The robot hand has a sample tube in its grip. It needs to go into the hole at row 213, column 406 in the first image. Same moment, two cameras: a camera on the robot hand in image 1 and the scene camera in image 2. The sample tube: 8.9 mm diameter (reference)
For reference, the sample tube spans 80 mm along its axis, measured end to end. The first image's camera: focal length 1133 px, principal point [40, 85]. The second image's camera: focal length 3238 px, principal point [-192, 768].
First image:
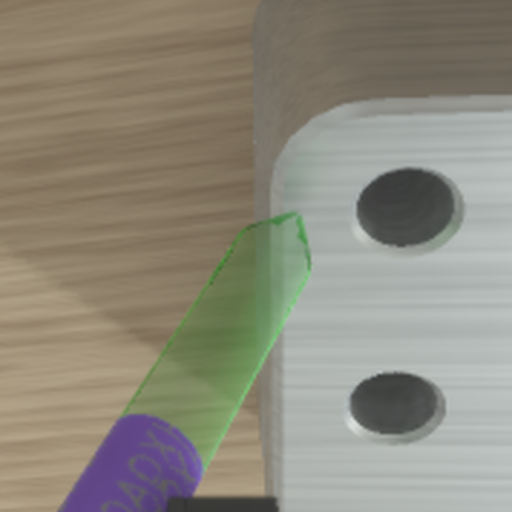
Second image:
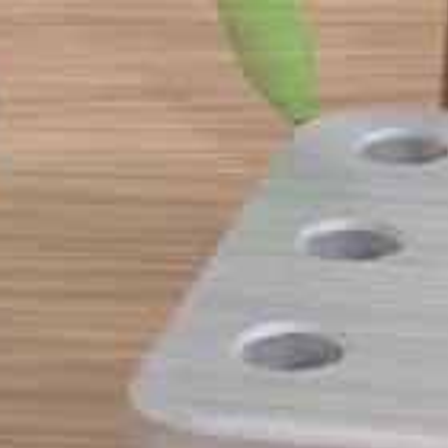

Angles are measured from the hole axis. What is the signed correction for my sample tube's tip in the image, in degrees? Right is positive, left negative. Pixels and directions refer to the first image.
-21.5°

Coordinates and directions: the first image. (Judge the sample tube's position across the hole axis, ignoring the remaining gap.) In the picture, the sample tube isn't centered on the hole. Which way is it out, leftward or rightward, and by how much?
Leftward, 13 mm

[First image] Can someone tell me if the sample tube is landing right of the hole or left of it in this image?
It's landing left of it.
